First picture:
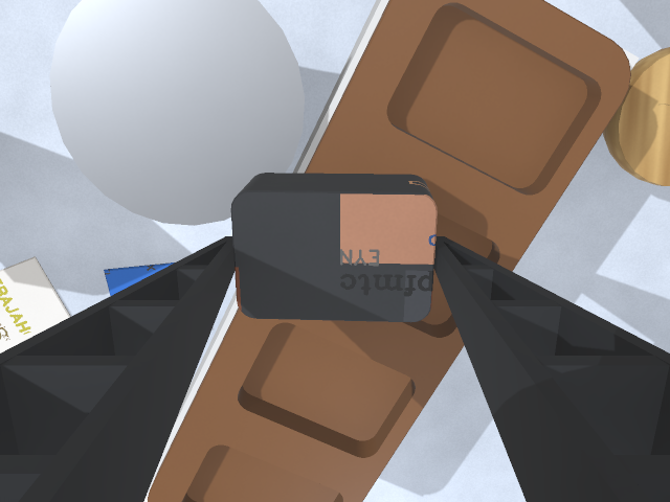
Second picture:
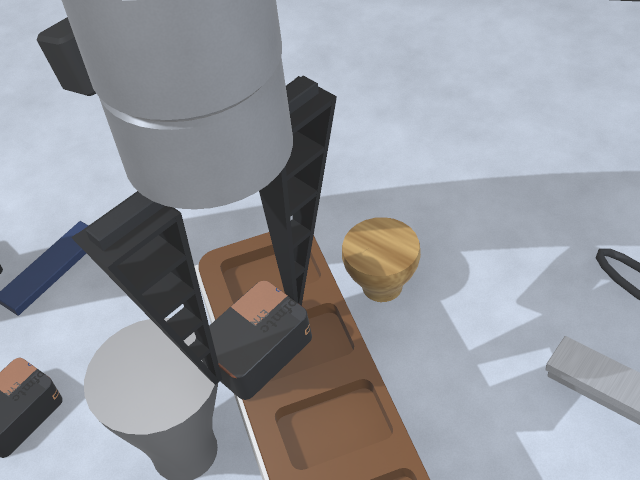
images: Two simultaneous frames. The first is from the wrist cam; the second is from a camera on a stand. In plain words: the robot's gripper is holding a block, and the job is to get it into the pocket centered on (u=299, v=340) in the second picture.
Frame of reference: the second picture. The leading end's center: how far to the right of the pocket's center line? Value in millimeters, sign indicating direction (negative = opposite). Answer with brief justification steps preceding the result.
Leading end at (258, 350), pocket at (299, 340)
Gap along the axis ≈ 3.2 mm
Pushed straight in, it lands at (259, 354)
Its miss has a component of 41.9 px to the left
Scale that way ≈ 2.05 px/mm
Offset = 41.9 / 2.05 = 20.4 mm
Answer: -20.4
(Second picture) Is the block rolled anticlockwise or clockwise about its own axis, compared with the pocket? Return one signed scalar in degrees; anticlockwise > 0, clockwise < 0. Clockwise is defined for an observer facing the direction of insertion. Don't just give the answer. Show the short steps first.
Across its leading end, its midline runs from (222, 384) to (292, 318)
Matched to the pocket, that would run from (211, 367) to (304, 333)
So it's rolled about 27° anticlockwise
Answer: +27
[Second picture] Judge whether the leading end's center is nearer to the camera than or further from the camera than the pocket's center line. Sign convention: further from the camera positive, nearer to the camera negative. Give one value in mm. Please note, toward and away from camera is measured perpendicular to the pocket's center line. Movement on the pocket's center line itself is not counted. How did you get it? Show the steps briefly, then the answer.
The second picture: leading end at (258, 350), pocket at (299, 340)
The first picture: leading end at (337, 232), pocket at (402, 261)
Let g be the gap along the axis, d the offset away from the second picture's camera, and s the offset to the right in the second picture
s ≈ -20.4 mm
In the second picture it looks -1.1 mm out along the axis: 0.57 g + 0.82 d + 0.04 s = -1.1
In the first picture it looks -12.7 mm out along the axis: 0.36 g - 0.56 d + 0.75 s = -12.7
Solving: g = 3.2 mm, d = -2.6 mm
Answer: -2.6
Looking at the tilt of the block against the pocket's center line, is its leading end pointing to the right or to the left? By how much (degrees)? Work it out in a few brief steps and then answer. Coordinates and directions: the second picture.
Leading end at (258, 350)
20 mm back along its center line: (251, 328)
If it were straight, that would be at (252, 326)
The difference has a component of 1.6 px to the left
At about 2.15 px/mm, that's 1.6 / 2.15 = 0.7 mm
Its tail end leans asin(0.7 / 20) = 2° that way, so its leading end points to the right
Answer: 2° right
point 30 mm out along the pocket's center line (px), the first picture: (416, 305)
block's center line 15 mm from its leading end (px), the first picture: (334, 250)
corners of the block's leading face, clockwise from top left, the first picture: (247, 172), (429, 174), (422, 289), (253, 285)
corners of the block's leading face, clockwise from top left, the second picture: (200, 364), (269, 301), (316, 336), (246, 404)
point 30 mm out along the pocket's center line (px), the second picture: (293, 304)
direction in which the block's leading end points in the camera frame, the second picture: [0.11, 0.62, 0.78]
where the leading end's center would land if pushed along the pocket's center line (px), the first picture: (337, 229)
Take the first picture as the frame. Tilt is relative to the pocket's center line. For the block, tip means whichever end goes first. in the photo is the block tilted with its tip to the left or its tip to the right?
right
